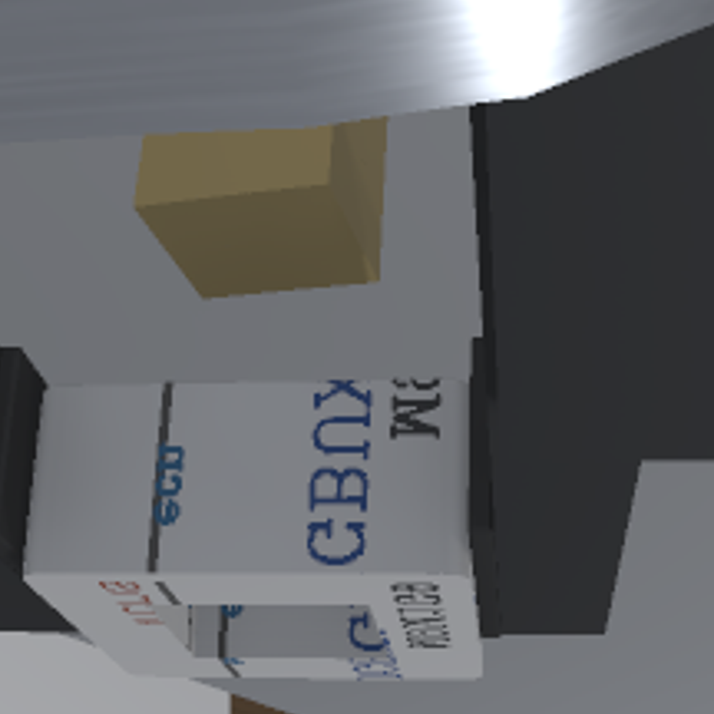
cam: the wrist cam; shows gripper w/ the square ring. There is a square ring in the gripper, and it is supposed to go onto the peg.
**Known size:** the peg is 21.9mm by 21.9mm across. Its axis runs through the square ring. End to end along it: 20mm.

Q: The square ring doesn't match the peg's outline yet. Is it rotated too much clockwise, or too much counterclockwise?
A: It's rotated too much clockwise.

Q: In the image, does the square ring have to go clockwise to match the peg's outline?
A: No.

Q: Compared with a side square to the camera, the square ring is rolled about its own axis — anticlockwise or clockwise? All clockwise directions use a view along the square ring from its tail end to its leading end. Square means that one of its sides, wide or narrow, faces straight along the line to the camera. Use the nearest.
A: anticlockwise

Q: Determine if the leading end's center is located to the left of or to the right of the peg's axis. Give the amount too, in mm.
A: 4 mm right

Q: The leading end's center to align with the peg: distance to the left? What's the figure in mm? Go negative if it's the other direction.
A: 4

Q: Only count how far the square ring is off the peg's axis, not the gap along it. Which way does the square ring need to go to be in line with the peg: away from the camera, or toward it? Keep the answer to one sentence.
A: It needs to go toward the camera.

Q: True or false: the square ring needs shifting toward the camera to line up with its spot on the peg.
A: True

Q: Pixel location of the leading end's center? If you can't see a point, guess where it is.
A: (283, 460)

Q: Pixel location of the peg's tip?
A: (260, 245)

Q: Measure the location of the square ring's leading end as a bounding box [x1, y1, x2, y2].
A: [38, 377, 484, 524]

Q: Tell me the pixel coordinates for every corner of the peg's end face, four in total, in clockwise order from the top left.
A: (133, 207), (328, 183), (379, 282), (202, 299)

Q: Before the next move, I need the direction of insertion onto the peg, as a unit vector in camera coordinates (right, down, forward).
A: [0.00, -0.95, 0.30]

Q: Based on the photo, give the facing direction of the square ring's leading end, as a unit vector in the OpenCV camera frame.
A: [0.00, -0.95, 0.30]

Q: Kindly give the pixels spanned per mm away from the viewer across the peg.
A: 4.4

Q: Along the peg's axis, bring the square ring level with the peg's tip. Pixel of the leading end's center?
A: (294, 301)
